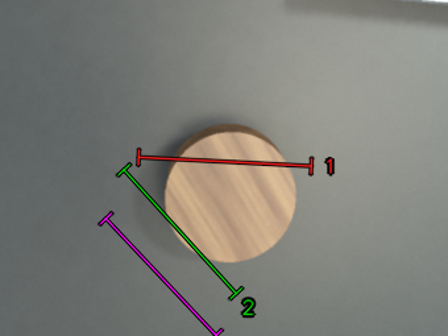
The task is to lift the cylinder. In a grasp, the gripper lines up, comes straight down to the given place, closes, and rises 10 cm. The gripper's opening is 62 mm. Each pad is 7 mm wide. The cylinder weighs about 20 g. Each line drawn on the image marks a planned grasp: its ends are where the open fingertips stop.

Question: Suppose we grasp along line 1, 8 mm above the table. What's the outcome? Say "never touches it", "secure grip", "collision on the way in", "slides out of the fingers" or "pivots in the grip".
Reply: secure grip
